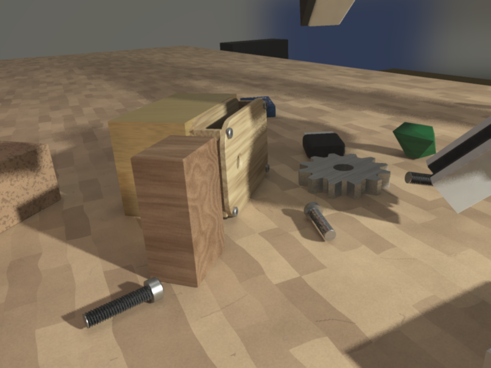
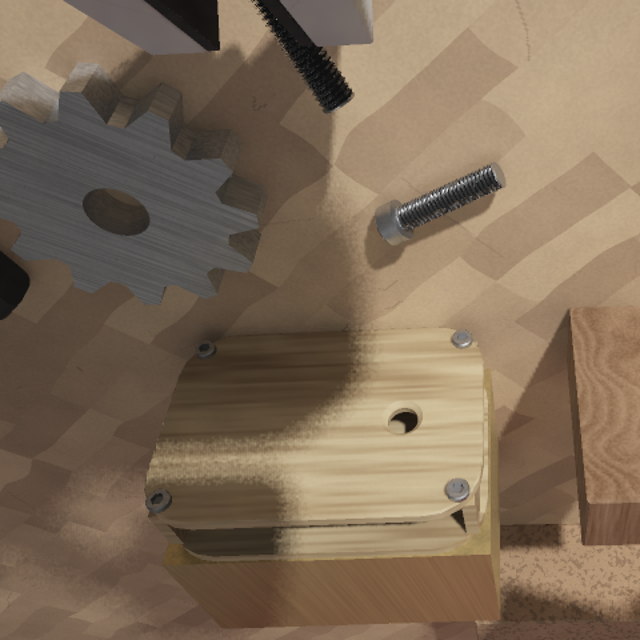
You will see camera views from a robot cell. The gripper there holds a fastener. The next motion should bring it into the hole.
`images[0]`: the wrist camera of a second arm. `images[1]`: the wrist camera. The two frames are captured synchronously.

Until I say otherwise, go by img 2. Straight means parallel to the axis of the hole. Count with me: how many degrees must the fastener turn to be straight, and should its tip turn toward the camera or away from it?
20.5 degrees, away from the camera.
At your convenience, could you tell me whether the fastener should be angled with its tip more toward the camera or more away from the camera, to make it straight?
Away
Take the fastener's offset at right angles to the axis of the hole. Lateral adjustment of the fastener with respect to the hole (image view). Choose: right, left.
Left
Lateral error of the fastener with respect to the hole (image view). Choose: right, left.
Right
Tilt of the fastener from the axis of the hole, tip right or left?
right
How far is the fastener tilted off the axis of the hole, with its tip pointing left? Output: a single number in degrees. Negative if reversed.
-19.8
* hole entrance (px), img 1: (239, 162)
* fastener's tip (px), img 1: (407, 177)
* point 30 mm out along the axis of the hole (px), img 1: (293, 165)
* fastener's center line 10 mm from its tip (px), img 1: (426, 179)
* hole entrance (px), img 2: (402, 417)
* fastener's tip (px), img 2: (339, 103)
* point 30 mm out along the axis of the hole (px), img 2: (380, 339)
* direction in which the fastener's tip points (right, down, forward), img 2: [0.46, 0.72, 0.51]
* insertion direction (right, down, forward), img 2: [0.05, 0.65, 0.76]
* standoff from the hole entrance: 86.3 mm
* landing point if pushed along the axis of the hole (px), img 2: (415, 411)
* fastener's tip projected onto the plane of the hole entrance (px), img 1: (238, 167)
